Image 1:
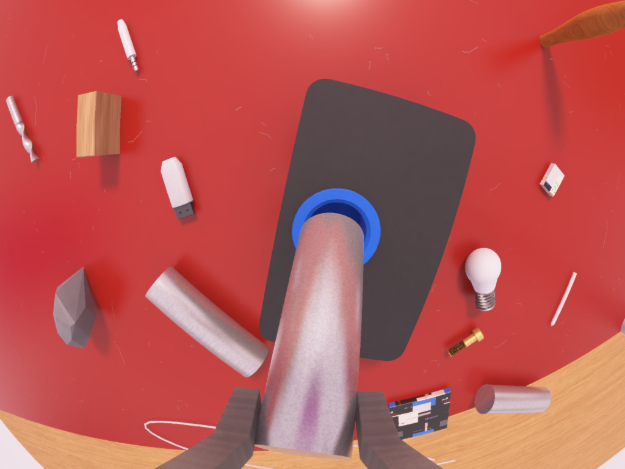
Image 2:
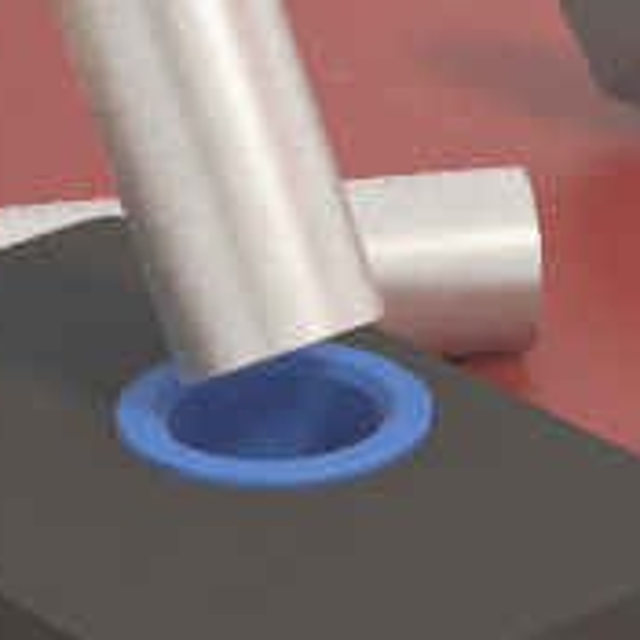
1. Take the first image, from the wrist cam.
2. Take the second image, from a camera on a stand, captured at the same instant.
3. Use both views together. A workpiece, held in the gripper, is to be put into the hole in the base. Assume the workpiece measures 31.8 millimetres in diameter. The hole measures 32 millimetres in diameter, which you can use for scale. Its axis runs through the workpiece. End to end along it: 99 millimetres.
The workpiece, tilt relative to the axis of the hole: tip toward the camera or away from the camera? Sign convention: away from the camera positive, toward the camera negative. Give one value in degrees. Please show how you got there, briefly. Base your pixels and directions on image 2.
If it were straight, the workpiece would be seen about 65° from end-on
It's seen about 89° from end-on
Its rear end leans 89 - 65 = 24° away from the camera, so its tip points toward the camera
=> -24
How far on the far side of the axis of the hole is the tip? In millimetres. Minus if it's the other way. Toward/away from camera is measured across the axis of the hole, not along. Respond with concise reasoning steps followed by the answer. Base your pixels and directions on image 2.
Image 2: tip at [284, 350], hole at [273, 406]
Image 1: tip at [331, 237], hole at [336, 233]
Let g be the gap along the axis, d the offset away from image 2's camera, and s the offset to the right in image 2
s ≈ 1.9 mm
In image 2 it looks 8.1 mm out along the axis: 0.9 g + 0.43 d = 8.1
In image 1 it looks -2.8 mm across the axis (right is positive): -0.9 d - 0.44 s = -2.8
Solving: g = 8.0 mm, d = 2.2 mm
=> 2.2
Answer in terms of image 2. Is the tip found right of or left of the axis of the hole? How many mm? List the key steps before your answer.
Tip at [284, 350], hole at [273, 406]
Gap along the axis ≈ 7.9 mm
Pushed straight in, it lands at [286, 399]
Its miss has a component of 12.9 px right
Scale that way ≈ 6.76 px/mm
Offset = 12.9 / 6.76 = 1.9 mm
=> right, 1.9 mm
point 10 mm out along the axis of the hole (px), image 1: [337, 238]
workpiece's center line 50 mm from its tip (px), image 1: [320, 327]
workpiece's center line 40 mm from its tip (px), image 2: [194, 86]
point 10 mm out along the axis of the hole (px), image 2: [271, 344]
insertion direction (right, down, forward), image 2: [0.02, 0.83, 0.56]
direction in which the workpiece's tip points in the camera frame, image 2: [0.32, 0.93, 0.18]
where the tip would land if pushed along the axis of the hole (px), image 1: [331, 233]
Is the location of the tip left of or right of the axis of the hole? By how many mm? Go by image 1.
left, 2.8 mm
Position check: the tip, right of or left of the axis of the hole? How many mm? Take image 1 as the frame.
left, 2.8 mm
